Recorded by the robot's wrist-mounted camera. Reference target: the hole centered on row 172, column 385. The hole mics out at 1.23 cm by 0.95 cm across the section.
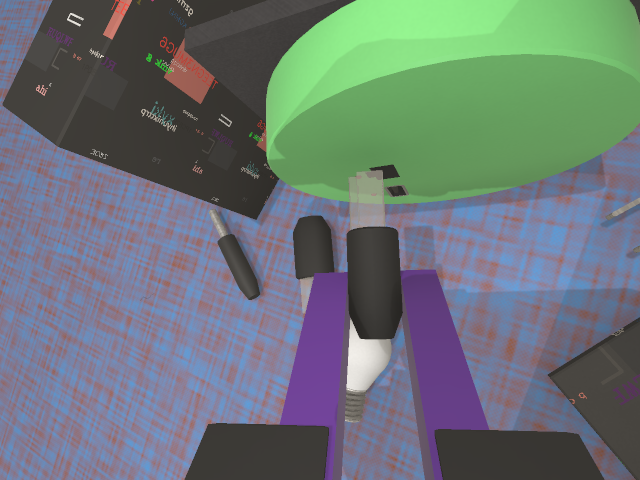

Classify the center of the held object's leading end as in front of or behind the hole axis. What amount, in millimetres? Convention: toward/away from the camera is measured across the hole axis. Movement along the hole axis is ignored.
16.2 mm in front
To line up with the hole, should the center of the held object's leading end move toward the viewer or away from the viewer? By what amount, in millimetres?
16.2 mm away
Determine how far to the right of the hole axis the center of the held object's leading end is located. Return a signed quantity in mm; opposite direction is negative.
-4.5
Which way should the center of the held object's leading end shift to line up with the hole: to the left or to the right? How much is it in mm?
4.5 mm right
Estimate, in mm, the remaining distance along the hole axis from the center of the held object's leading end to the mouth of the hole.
6.8 mm
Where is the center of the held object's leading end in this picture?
(369, 178)
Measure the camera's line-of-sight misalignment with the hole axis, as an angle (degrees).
70.8
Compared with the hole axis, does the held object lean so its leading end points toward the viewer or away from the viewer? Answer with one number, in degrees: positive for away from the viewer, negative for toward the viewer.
1.5
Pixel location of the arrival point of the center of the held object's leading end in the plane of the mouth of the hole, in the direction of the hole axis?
(368, 154)
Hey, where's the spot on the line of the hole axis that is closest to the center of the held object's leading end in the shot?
(386, 193)
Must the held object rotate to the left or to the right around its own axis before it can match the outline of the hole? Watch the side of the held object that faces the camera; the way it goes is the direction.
Left
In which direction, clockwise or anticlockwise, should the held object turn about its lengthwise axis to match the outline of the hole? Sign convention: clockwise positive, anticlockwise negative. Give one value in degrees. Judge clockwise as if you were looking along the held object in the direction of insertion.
-12.9
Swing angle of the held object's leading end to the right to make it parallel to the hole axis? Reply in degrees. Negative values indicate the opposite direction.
-0.2
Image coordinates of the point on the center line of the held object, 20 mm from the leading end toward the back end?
(372, 252)
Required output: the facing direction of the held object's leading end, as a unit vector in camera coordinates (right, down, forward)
[-0.02, -0.98, 0.17]
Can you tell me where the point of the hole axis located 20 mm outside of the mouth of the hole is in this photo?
(388, 235)
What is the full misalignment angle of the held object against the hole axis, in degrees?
1.5
